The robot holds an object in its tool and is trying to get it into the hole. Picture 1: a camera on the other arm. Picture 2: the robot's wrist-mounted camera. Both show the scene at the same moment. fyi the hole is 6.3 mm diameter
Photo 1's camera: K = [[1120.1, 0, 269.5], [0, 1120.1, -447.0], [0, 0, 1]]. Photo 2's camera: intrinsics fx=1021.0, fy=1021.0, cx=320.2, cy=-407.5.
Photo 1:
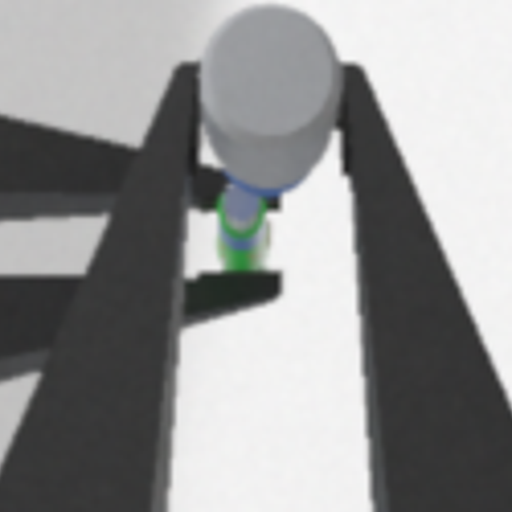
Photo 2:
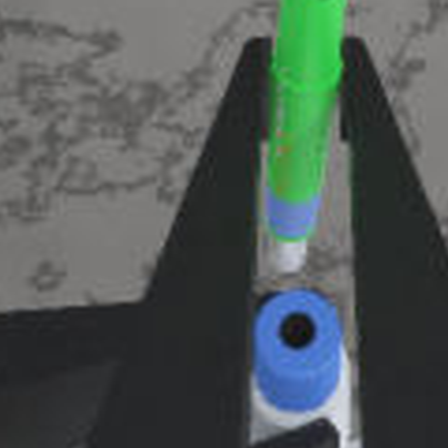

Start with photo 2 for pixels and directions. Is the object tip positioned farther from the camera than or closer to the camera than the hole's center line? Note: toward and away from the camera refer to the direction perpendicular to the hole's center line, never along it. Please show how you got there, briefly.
Photo 2: tip at (286, 256), hole at (297, 330)
Photo 1: tip at (241, 200), hole at (269, 140)
Let g be the gap along the axis, d the offset away from photo 2's camera, and s the offset to the right in photo 2
s ≈ -1.6 mm
In photo 2 it looks 9.4 mm out along the axis: 0.57 g + 0.82 d + 0.01 s = 9.4
In photo 1 it looks -3.9 mm across the axis (right is positive): 1.0 d - 0.04 s = -3.9
Solving: g = 22.2 mm, d = -4.0 mm
=> closer
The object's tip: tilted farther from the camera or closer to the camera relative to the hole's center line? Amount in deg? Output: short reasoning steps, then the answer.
If it were straight, the object would be seen about 37° from end-on
It's seen about 38° from end-on
Its tail end leans 38 - 37 = 1° farther from the camera, so its tip points closer to the camera
=> closer, 1 degree
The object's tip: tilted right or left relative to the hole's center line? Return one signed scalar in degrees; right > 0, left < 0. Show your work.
Tip at (286, 256)
30 mm back along its center line: (301, 107)
If it were straight, that would be at (285, 107)
The difference has a component of 16.6 px right
At about 6.85 px/mm, that's 16.6 / 6.85 = 2.4 mm
Its tail end leans asin(2.4 / 30) = 5° that way, so its tip points left
=> -5
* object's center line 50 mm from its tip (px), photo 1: (243, 255)
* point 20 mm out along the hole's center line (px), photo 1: (267, 184)
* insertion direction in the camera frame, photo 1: [0.01, -0.71, -0.71]
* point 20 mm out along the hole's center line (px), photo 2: (297, 243)
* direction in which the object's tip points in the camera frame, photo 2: [-0.08, 0.94, 0.33]
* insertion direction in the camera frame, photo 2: [0.00, 0.94, 0.34]
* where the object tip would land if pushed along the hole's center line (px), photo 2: (287, 355)
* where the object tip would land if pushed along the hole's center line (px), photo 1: (240, 152)
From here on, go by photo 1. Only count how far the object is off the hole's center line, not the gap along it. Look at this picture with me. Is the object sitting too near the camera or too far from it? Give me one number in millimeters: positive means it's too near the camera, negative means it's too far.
+1.6 mm
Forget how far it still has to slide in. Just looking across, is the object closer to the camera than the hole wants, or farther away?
closer
